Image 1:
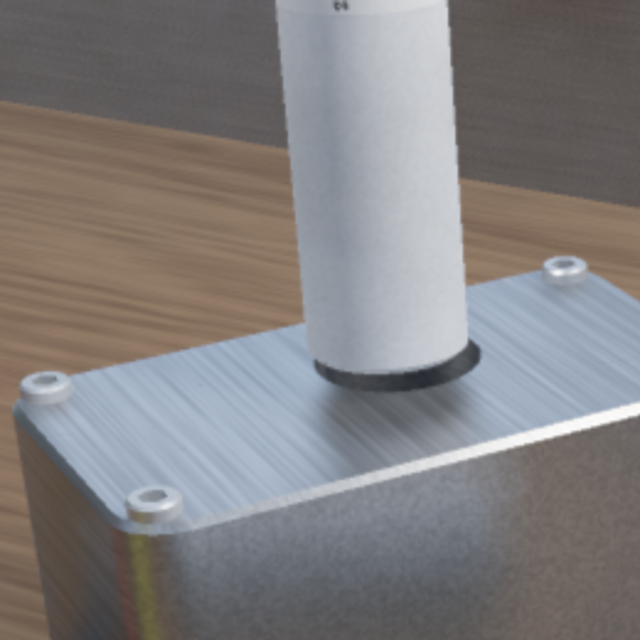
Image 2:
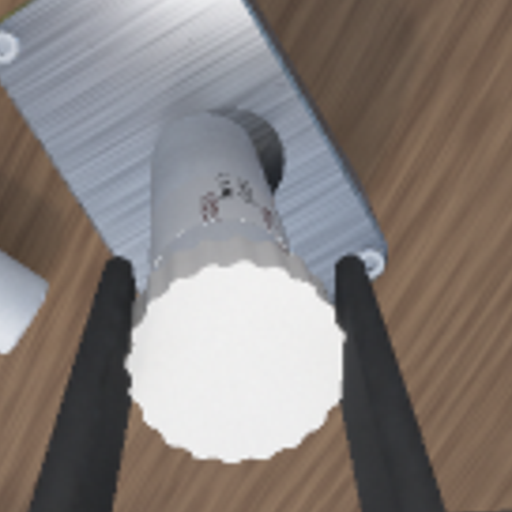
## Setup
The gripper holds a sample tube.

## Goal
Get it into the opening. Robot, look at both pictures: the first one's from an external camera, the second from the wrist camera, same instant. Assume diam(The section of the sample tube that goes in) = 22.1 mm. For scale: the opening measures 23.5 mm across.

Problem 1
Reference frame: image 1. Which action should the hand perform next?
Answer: Swing the sample tube's back end 4 degrees to the near side, pivoting on its leading end. Shift the sample tube 1 mm right and 5 mm to the far side. Then slide it straight in.
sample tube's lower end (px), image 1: [388, 349]
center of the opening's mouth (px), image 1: [398, 358]
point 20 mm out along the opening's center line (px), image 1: [386, 223]
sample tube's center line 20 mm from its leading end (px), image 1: [377, 209]
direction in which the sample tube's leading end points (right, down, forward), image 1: [0.01, 0.91, 0.42]
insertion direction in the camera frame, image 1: [0.01, 0.88, 0.48]
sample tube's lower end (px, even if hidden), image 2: [204, 164]
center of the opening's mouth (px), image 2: [229, 162]
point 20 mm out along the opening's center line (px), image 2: [229, 188]
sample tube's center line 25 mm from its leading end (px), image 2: [209, 198]
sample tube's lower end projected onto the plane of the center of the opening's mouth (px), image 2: [204, 159]
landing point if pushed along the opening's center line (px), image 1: [390, 373]
